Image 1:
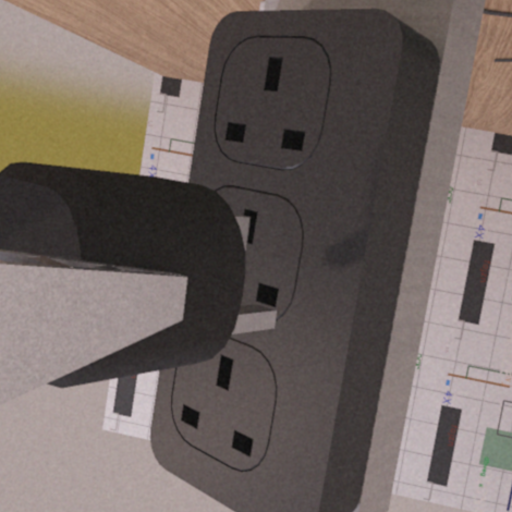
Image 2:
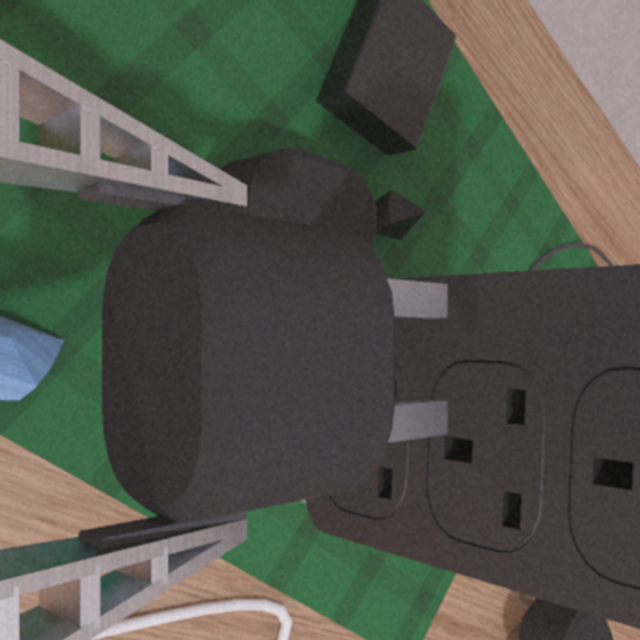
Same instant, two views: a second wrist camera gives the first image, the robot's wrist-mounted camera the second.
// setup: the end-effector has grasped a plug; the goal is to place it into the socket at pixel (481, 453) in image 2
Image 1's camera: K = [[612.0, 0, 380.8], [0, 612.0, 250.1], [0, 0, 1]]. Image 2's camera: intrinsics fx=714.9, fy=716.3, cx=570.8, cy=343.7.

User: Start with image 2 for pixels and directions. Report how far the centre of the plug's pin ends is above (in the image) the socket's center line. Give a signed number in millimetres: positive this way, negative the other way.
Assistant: 20
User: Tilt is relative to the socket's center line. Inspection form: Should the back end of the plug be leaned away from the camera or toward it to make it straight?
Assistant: The back end should be leaned 2° away from the camera.
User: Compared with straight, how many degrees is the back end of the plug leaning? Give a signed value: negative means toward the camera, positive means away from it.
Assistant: -2°
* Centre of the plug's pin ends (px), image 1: x=239, y=265
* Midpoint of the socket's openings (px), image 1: x=244, y=252
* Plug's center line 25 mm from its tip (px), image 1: x=143, y=267
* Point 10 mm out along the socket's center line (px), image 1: x=217, y=251
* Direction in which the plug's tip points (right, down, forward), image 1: [0.58, 0.00, 0.82]
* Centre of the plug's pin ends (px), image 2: x=408, y=358
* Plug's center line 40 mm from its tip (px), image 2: x=208, y=362
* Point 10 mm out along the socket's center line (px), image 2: x=448, y=457
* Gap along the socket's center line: 21 mm
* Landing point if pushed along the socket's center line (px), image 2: x=483, y=361
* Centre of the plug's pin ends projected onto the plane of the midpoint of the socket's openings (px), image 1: x=299, y=265
